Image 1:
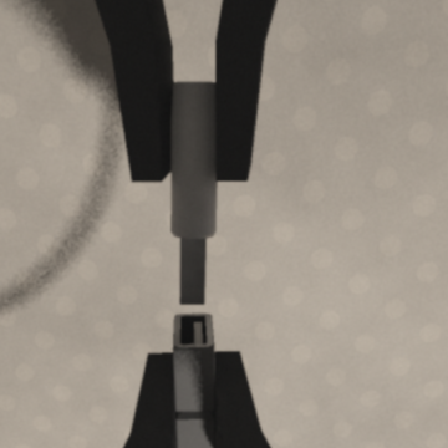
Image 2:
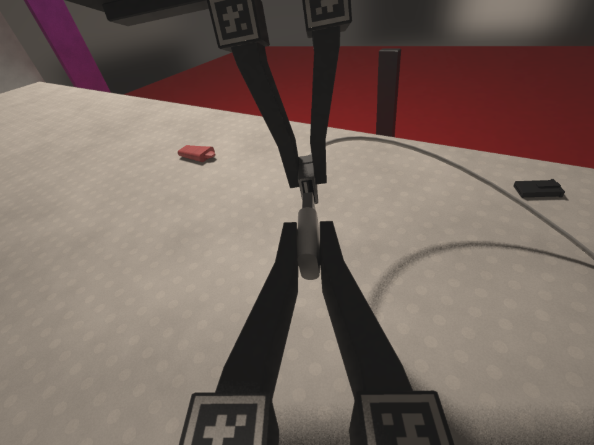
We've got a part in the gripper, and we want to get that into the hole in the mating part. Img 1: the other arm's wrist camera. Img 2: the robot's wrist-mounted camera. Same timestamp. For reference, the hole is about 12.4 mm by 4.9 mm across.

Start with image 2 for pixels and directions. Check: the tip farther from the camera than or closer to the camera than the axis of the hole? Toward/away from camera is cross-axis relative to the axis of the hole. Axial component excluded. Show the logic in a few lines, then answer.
Image 2: tip at x=309, y=202, hole at x=308, y=191
Image 1: tip at x=192, y=295, hole at x=193, y=329
Let g be the gap along the axis, d the offset away from image 2's camera, and s the offset to the right in image 2
s ≈ 0.2 mm
In image 2 it looks 4.9 mm out along the axis: 0.53 g + 0.85 d = 4.9
In image 1 it looks 6.2 mm out along the axis: 0.9 g + 0.43 d + 0.05 s = 6.2
Solving: g = 5.9 mm, d = 2.1 mm
Final answer: farther
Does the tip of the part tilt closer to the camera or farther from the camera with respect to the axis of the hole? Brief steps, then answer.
If it were straight, the part would be seen about 34° from end-on
It's seen about 41° from end-on
Its back end leans 41 - 34 = 7° farther from the camera, so its tip points closer to the camera
Final answer: closer
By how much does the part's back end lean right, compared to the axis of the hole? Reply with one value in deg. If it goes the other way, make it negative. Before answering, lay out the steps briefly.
Tip at x=309, y=202
30 mm back along its center line: x=308, y=255
If it were straight, that would be at x=310, y=248
The difference has a component of 1.9 px left
At about 2.7 px/mm, that's 1.9 / 2.7 = 0.7 mm
Its back end leans asin(0.7 / 30) = 1° that way, so its tip points right
Final answer: -1
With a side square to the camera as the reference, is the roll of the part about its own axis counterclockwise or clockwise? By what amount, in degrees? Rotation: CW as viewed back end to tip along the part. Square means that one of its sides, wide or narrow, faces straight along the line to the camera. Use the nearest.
counterclockwise, 8°
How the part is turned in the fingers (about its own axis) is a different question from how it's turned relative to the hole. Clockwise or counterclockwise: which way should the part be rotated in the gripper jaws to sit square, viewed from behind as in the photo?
Clockwise
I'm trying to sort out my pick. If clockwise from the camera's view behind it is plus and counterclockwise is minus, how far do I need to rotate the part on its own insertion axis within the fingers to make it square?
7°
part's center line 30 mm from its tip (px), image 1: x=195, y=121
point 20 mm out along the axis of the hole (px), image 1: x=190, y=223
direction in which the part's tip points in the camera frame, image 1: [-0.01, 0.94, 0.35]
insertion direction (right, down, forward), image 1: [0.03, 0.89, 0.45]
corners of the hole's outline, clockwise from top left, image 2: x=301, y=181, x=311, y=179, x=315, y=202, x=305, y=203
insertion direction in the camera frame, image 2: [0.01, -0.61, 0.79]
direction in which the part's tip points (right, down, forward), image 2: [0.03, -0.69, 0.72]
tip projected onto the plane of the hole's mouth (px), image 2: x=309, y=195
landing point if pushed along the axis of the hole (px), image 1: x=193, y=324
